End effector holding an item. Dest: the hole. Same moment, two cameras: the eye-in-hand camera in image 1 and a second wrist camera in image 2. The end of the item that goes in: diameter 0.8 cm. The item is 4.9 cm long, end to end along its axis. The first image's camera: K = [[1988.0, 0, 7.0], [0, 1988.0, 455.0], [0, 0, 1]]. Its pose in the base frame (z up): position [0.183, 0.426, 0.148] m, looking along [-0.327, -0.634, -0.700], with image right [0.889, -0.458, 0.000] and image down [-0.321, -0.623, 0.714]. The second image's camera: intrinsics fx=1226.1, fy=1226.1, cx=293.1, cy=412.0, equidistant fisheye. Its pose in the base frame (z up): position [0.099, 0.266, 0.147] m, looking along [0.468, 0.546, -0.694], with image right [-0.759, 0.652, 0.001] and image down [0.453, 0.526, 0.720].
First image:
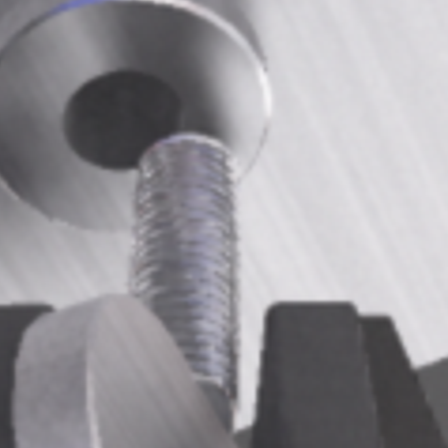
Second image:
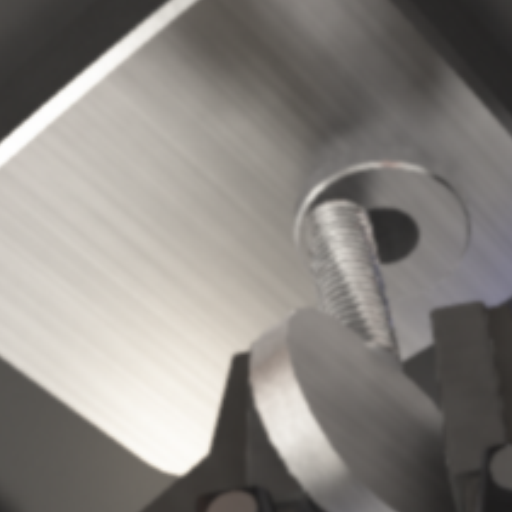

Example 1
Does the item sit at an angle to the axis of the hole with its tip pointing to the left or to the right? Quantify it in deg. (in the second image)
5° left
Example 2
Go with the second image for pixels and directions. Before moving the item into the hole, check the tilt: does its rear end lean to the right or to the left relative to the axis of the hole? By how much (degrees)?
5° right
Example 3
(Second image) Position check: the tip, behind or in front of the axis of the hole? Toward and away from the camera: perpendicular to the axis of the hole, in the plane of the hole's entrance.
in front
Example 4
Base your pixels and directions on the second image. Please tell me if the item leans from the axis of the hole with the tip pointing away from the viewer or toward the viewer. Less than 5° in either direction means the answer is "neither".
neither
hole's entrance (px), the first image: (123, 121)
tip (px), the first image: (188, 174)
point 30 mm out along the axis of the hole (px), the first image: (142, 404)
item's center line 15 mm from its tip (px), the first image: (182, 305)
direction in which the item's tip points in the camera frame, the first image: [0.09, -0.71, 0.70]
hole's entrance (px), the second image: (383, 236)
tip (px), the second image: (337, 225)
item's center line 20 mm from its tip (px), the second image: (358, 333)
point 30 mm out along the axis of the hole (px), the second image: (398, 411)
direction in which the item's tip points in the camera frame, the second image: [-0.09, -0.70, 0.71]
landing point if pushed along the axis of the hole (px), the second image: (337, 219)
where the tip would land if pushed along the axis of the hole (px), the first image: (187, 164)
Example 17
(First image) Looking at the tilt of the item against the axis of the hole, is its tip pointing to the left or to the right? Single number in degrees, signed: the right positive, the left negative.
5
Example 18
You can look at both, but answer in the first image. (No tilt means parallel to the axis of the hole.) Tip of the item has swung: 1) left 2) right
2
